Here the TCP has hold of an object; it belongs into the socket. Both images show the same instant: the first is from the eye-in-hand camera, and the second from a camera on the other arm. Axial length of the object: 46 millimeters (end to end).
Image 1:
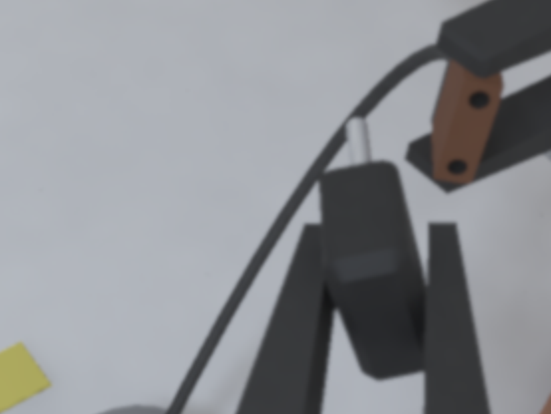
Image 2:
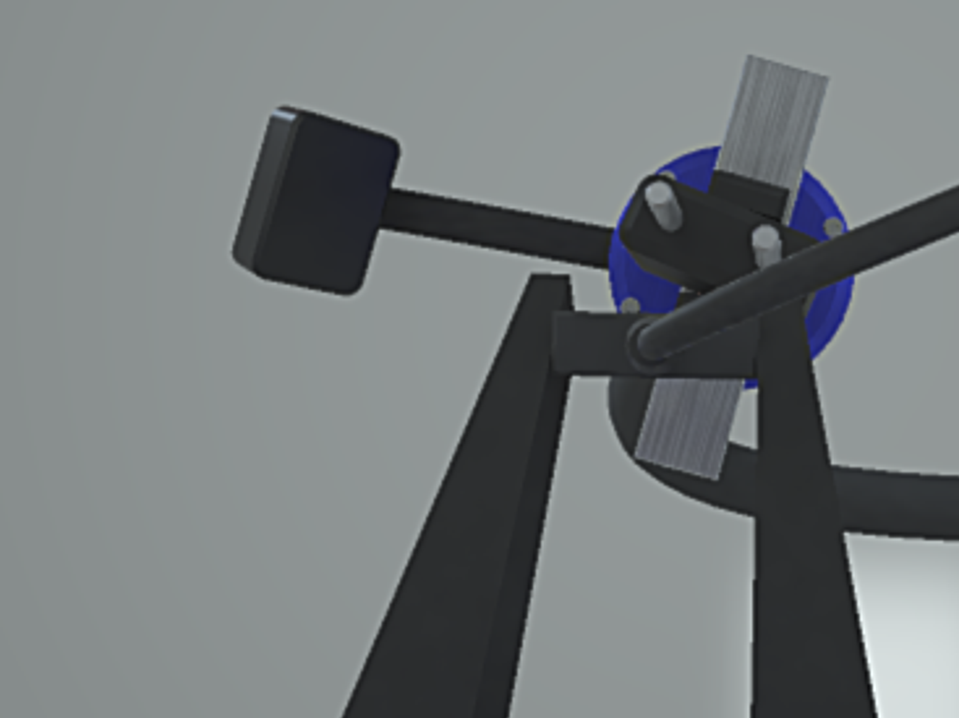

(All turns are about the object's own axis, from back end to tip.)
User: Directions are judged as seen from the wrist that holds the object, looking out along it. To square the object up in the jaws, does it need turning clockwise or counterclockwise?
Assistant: clockwise
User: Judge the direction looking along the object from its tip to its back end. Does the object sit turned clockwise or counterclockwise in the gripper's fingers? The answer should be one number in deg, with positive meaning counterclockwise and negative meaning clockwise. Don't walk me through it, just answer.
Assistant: -7
